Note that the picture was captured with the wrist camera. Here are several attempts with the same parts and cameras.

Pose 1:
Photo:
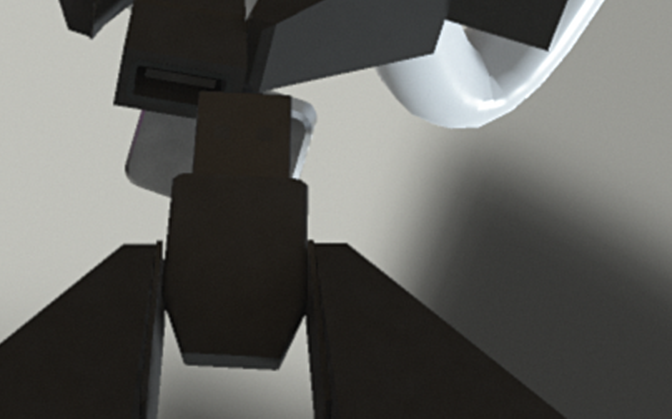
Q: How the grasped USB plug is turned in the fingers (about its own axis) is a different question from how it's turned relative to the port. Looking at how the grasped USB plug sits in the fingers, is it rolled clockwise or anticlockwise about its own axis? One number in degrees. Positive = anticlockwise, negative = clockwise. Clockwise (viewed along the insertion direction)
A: 1
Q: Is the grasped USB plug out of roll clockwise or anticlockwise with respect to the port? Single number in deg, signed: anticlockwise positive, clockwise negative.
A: 12
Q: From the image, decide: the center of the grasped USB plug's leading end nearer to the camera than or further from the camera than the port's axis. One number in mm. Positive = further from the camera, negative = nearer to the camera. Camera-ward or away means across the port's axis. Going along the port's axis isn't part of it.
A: -2.1
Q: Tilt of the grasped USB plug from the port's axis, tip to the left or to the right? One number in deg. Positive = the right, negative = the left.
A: 2

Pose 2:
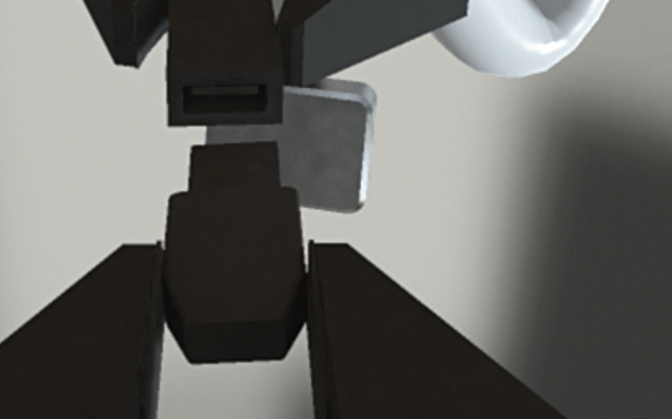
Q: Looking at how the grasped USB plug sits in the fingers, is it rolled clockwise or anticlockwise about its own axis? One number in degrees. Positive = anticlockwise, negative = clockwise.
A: 3
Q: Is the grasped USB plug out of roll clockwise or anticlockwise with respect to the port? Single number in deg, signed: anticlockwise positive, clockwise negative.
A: 3
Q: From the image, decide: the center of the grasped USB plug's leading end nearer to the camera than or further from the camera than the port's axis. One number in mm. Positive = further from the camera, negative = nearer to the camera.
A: 3.3
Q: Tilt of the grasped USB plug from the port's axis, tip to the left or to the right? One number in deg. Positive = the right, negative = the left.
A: 2

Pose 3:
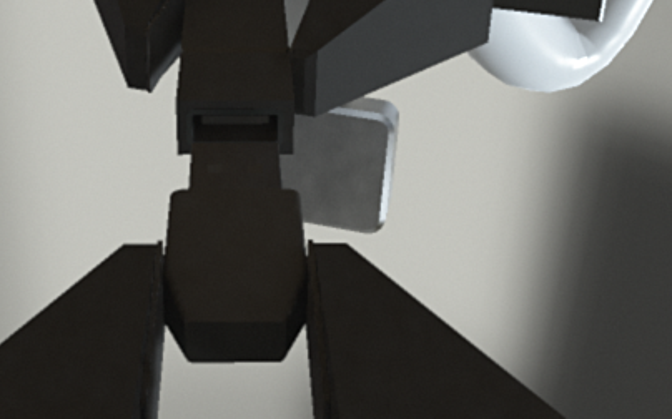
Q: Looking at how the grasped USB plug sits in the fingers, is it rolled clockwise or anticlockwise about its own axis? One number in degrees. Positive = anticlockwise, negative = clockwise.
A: 0
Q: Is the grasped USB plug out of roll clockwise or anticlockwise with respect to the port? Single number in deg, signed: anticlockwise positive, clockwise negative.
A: 0
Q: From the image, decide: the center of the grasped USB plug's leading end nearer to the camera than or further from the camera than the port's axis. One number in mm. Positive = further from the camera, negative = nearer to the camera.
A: 0.0
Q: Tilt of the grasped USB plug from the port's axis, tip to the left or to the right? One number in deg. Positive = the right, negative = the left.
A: 0

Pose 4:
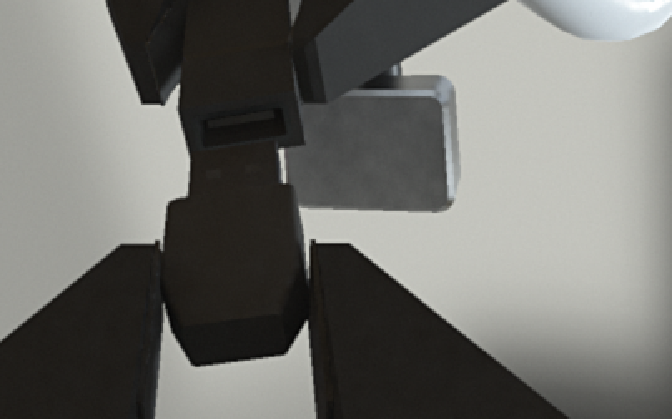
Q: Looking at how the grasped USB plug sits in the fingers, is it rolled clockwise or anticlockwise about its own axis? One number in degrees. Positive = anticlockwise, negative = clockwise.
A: 10
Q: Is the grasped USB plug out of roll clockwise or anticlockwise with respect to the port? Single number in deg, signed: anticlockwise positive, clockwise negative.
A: -1
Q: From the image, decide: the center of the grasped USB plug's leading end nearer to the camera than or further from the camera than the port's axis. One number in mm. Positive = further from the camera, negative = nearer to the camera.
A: 1.3
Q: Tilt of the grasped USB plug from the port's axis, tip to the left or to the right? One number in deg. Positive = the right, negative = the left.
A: 0

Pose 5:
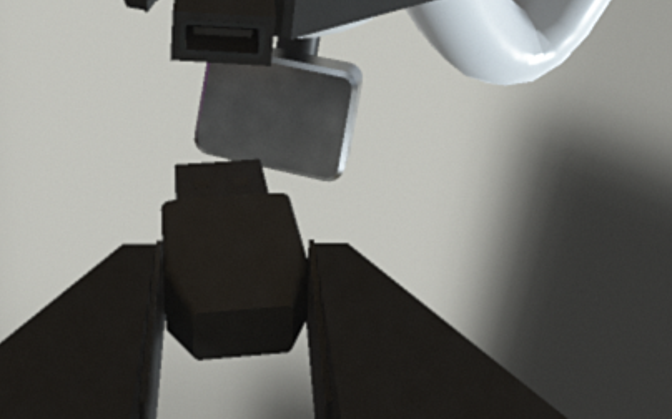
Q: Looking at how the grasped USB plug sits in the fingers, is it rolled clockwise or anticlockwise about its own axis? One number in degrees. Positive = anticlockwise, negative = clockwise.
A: 0
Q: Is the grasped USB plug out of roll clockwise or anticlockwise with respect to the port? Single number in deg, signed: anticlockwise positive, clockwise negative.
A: 4
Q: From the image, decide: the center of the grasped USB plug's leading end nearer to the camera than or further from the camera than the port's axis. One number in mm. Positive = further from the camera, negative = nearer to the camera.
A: 4.7
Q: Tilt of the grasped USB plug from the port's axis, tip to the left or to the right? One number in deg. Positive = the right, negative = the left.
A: -6

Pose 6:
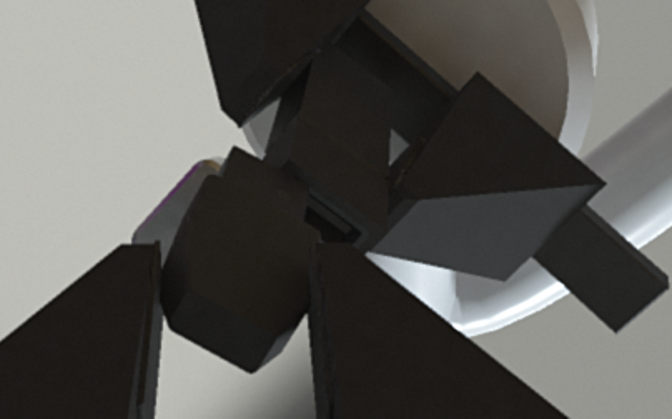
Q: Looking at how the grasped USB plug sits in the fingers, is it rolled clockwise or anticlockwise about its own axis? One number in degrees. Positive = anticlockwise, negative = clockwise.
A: -26
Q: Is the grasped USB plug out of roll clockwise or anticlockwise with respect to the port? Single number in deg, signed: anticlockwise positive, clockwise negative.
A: 9
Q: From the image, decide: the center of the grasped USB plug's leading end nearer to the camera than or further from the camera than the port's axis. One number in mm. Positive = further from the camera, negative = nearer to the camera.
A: -4.4
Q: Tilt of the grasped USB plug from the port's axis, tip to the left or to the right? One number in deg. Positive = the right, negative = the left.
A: 0

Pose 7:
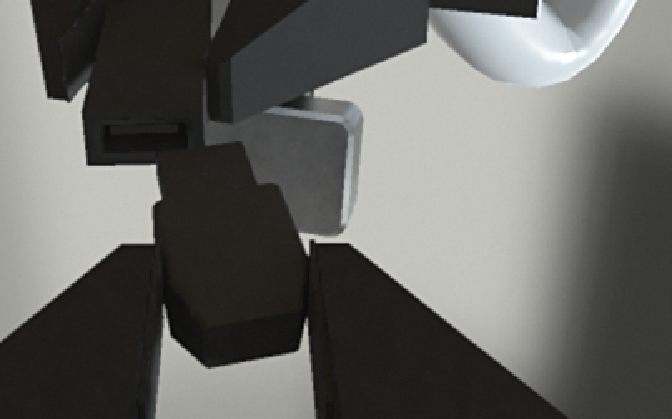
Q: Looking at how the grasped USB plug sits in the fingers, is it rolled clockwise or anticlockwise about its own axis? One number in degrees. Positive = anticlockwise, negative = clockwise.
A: 0
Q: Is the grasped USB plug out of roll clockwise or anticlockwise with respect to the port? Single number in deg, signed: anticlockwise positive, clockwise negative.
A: -1
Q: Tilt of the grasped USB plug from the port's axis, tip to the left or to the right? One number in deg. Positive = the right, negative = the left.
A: -12
